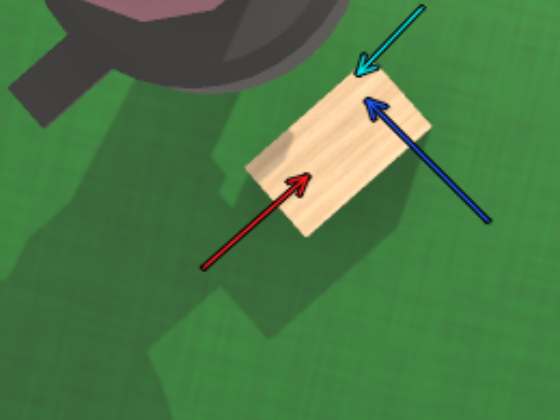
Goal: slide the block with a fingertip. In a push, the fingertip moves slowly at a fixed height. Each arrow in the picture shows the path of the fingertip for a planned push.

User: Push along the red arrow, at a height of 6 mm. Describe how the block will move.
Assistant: It slides along with almost no turn.
